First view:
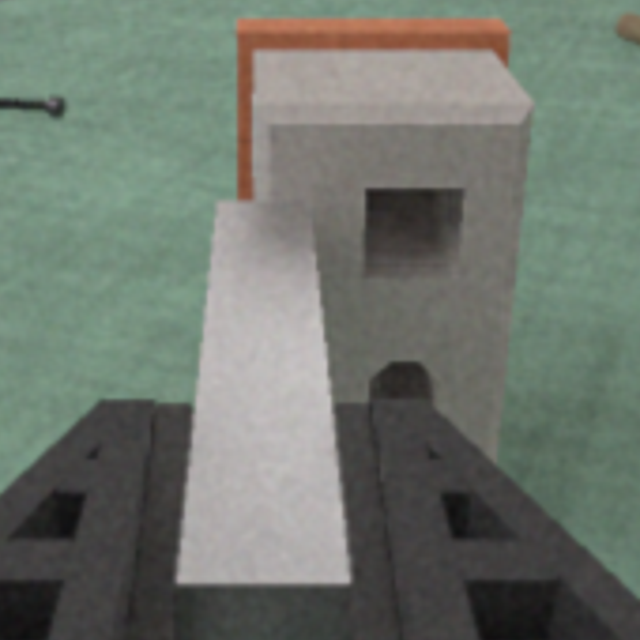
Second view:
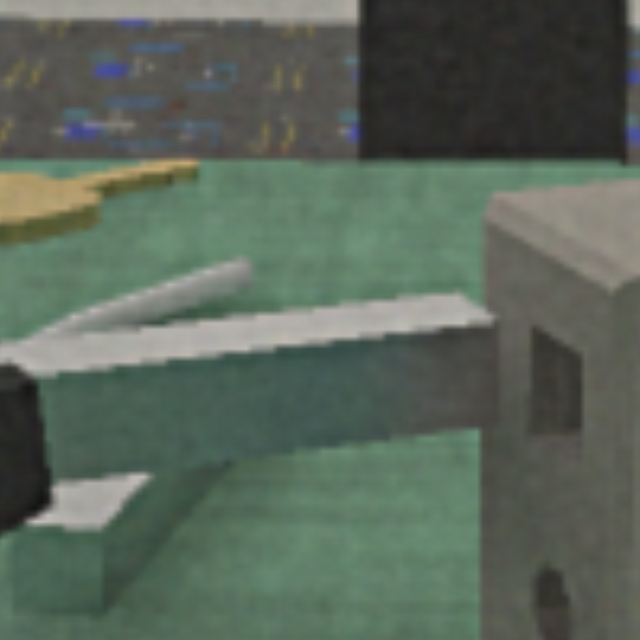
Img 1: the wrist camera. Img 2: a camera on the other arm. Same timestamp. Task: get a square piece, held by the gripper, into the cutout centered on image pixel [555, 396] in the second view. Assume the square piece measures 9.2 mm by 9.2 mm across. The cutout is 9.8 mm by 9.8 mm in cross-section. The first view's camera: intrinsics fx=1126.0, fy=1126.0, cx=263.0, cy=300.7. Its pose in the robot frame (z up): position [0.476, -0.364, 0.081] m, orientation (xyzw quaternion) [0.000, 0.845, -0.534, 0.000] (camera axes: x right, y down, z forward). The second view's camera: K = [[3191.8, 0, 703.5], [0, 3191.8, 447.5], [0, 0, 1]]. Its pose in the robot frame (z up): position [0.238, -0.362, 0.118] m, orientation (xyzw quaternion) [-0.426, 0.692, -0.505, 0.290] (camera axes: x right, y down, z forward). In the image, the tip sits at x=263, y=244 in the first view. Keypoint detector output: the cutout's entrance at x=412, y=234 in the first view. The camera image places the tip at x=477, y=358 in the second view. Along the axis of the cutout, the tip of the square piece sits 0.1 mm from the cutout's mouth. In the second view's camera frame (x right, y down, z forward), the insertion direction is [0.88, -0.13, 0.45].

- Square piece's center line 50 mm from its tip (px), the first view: x=263, y=557
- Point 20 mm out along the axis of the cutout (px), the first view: x=440, y=322
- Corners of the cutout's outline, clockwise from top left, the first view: x=365, y=188, x=464, y=188, x=457, y=278, x=362, y=278
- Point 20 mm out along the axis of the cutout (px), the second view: x=324, y=427
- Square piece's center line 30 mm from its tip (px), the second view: x=137, y=400
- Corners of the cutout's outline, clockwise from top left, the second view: x=530, y=322, x=582, y=355, x=580, y=472, x=529, y=436
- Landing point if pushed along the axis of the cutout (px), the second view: x=479, y=358
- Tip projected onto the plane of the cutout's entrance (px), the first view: x=263, y=243
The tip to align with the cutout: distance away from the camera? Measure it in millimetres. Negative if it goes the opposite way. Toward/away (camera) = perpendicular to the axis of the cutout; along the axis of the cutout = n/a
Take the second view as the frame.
-15
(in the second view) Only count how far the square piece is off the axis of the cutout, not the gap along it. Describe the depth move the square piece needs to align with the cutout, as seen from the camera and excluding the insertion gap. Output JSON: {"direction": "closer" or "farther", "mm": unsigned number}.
{"direction": "closer", "mm": 15}
